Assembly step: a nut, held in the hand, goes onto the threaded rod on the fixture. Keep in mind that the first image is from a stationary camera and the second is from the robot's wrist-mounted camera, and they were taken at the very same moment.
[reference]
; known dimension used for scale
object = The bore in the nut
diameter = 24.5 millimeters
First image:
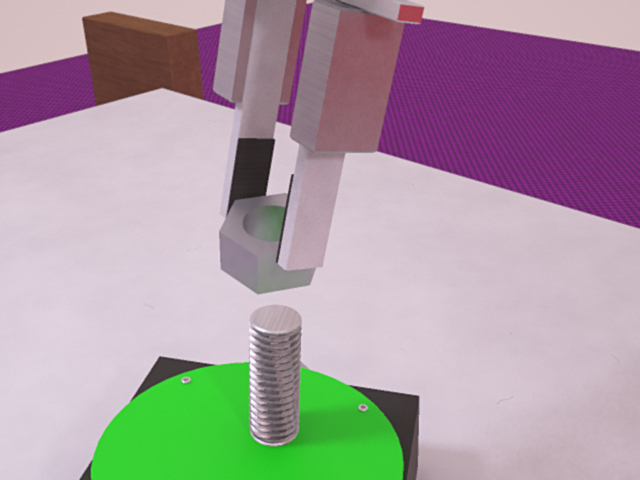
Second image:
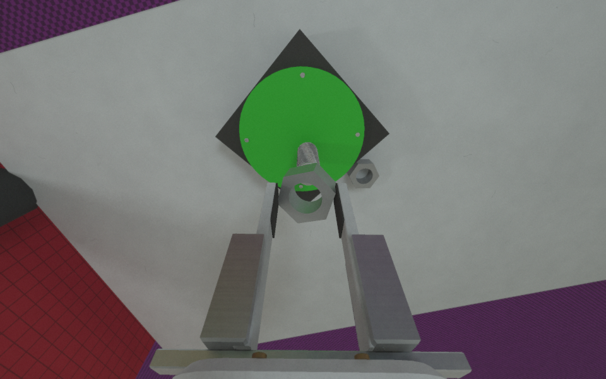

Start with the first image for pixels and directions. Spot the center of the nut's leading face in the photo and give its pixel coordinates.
(271, 261)
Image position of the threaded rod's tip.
(275, 317)
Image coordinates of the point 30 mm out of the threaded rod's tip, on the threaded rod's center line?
(276, 258)
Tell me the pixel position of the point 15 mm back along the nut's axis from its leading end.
(272, 233)
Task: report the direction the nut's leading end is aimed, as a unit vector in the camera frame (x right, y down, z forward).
[-0.04, 0.78, 0.63]
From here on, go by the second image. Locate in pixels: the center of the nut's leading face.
(309, 187)
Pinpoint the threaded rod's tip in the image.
(308, 174)
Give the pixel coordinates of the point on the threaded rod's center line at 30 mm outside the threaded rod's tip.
(309, 190)
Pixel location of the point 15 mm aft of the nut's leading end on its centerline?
(306, 195)
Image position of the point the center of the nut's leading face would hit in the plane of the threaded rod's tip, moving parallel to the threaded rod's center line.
(308, 172)
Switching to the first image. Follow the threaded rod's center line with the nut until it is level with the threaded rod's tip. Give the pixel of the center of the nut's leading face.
(271, 318)
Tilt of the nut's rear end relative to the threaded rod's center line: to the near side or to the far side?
Near side
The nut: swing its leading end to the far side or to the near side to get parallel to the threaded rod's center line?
Near side
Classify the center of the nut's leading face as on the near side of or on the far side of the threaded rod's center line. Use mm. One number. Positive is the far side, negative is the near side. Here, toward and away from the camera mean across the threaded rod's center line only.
-1.1
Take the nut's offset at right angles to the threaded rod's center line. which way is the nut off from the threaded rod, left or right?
left
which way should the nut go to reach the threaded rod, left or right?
right
